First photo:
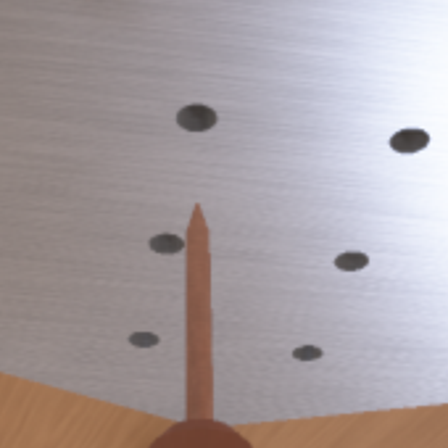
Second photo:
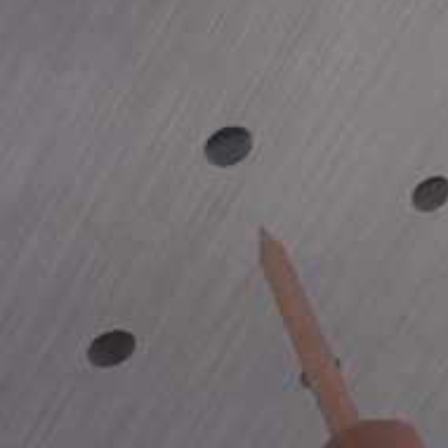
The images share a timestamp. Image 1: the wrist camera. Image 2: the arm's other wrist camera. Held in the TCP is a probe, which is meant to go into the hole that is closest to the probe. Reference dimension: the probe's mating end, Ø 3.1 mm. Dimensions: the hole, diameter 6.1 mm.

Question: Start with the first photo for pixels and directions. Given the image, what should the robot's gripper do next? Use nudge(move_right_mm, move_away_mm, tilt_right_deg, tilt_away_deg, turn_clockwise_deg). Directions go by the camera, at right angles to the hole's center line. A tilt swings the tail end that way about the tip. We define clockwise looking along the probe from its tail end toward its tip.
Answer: nudge(-0.1, 0.2, 0, 0, 0)
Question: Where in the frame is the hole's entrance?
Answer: (196, 118)
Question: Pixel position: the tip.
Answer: (197, 203)
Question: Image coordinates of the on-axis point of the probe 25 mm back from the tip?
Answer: (199, 382)
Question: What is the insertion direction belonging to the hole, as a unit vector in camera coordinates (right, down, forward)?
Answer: [0.01, -0.69, 0.73]
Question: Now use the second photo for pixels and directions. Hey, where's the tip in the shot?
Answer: (261, 228)
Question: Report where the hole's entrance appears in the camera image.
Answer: (228, 146)
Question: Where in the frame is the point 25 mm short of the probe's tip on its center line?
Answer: (334, 400)
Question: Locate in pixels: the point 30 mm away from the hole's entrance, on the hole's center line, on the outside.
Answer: (301, 323)
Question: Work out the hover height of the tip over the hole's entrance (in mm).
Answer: 15.4 mm
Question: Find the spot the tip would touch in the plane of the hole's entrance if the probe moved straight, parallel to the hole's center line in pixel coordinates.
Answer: (227, 146)
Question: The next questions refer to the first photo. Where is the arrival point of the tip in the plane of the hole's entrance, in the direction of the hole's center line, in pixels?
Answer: (197, 117)
